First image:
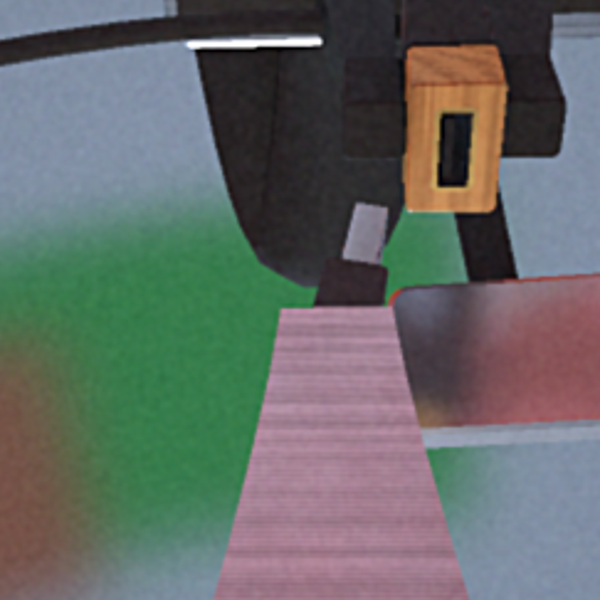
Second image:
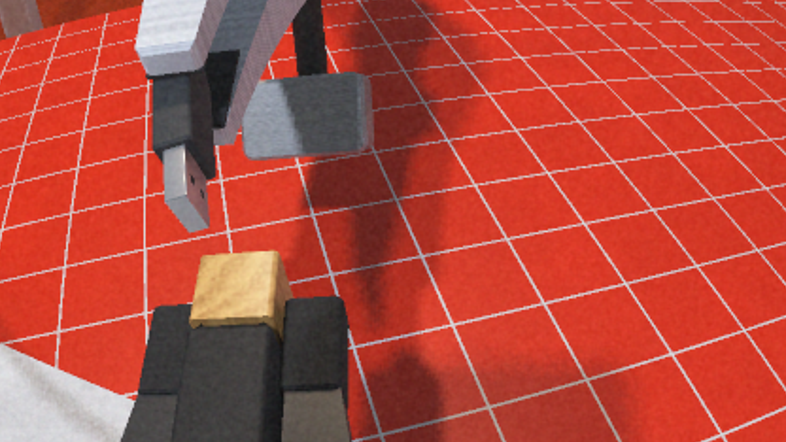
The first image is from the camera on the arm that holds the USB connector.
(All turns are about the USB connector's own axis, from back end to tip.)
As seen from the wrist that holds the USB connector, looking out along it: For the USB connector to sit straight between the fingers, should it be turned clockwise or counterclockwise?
Counterclockwise

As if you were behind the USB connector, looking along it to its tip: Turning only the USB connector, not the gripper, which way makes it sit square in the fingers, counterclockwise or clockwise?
Counterclockwise
